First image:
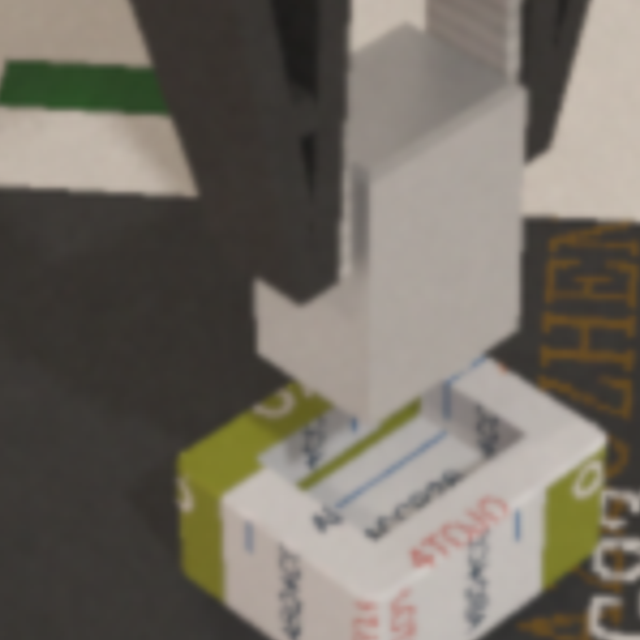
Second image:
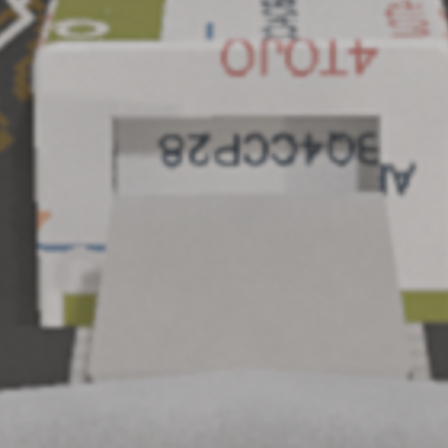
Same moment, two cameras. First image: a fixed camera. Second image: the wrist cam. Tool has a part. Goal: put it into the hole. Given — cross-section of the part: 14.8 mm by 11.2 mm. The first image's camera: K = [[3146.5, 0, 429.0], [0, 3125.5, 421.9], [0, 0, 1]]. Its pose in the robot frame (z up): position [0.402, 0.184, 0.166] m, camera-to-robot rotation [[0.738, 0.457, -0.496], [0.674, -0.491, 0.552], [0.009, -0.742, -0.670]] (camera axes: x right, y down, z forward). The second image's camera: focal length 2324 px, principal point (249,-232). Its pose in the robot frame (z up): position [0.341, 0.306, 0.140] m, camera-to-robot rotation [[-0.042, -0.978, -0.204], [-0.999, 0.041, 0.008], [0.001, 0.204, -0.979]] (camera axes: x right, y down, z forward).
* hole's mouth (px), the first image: (392,446)
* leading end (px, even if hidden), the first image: (388,347)
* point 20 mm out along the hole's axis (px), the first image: (392,233)
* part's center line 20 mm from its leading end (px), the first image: (388,121)
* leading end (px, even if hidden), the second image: (249,285)
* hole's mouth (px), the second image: (246,213)
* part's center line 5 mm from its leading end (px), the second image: (249,324)
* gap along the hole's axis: 9.5 mm
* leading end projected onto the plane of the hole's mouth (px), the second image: (249,217)
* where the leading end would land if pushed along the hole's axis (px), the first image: (388,446)

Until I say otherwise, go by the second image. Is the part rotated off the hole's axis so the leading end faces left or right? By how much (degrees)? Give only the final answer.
left, 0.2°

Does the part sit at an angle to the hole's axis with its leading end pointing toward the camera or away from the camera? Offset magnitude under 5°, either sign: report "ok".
ok

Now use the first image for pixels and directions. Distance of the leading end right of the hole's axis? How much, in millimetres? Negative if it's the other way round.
-0.3
